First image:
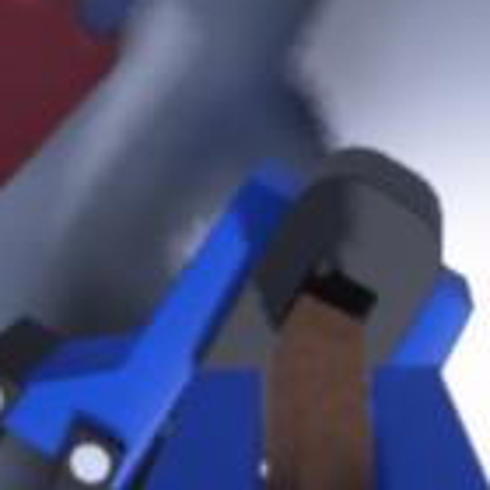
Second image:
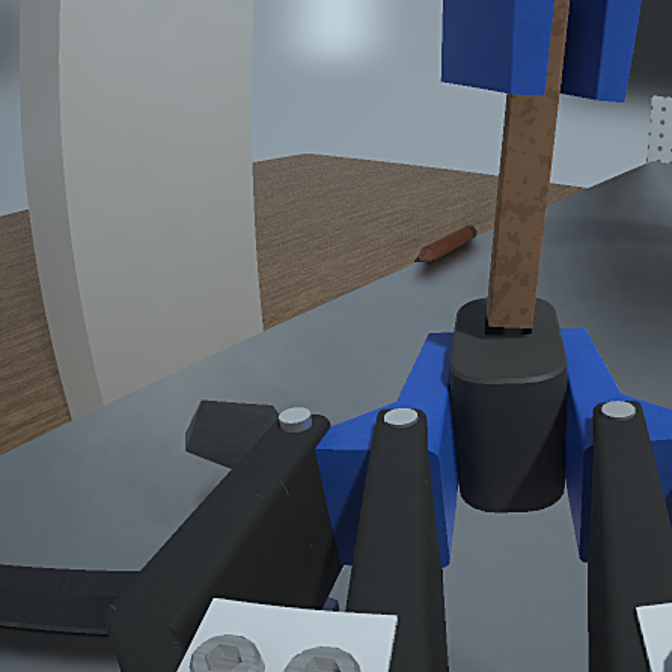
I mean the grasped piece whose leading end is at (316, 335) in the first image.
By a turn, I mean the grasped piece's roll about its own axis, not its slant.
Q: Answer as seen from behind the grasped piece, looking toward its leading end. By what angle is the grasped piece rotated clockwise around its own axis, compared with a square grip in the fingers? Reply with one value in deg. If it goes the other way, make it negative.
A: 27
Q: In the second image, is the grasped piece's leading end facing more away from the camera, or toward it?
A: away
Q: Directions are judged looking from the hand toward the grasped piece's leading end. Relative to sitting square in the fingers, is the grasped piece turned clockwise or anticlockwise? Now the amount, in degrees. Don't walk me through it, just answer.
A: clockwise, 27°
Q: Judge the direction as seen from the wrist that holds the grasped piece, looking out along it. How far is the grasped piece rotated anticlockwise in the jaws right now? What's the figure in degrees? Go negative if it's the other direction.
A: -27
